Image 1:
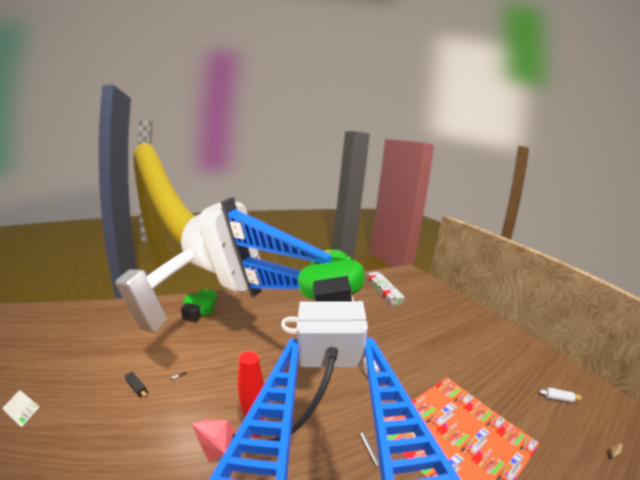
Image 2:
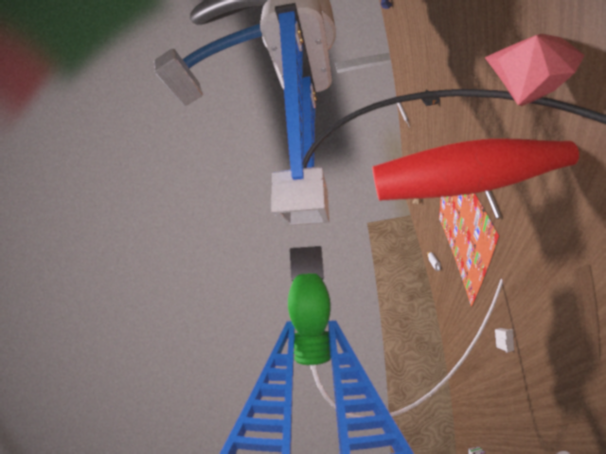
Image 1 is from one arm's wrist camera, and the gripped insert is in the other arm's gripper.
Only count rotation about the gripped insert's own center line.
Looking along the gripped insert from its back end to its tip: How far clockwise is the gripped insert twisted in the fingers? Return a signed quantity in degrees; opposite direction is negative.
-1
